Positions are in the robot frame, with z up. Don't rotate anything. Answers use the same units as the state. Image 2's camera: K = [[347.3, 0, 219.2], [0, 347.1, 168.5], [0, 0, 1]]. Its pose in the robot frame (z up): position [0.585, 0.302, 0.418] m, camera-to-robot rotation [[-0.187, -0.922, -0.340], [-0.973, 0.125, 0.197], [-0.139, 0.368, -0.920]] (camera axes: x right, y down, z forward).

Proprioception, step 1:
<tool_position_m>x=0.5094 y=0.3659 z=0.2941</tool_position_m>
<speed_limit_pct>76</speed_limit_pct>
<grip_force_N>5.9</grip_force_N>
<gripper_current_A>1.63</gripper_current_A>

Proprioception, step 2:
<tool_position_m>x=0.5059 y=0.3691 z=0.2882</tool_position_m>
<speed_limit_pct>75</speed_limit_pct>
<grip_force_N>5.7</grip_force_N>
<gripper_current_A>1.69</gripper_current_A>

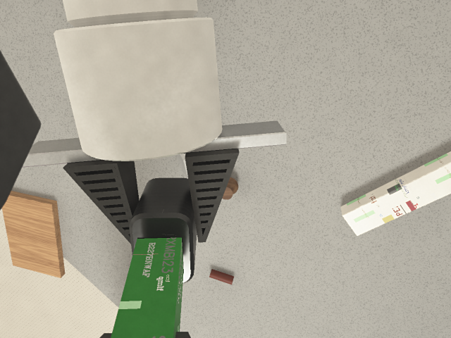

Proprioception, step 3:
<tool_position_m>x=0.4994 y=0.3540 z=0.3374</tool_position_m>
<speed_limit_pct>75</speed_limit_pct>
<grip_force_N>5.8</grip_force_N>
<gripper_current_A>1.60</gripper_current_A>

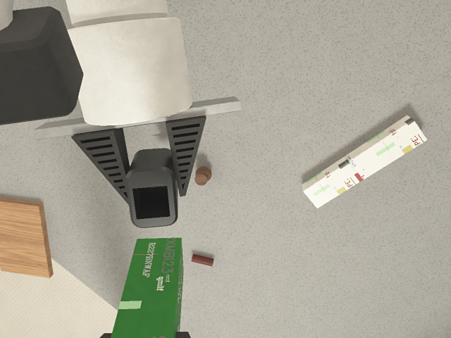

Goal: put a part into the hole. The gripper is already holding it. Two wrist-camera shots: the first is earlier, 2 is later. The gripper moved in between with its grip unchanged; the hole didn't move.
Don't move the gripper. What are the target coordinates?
x=0.4994 y=0.3540 z=0.3374

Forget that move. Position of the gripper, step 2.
x=0.5059 y=0.3691 z=0.2882
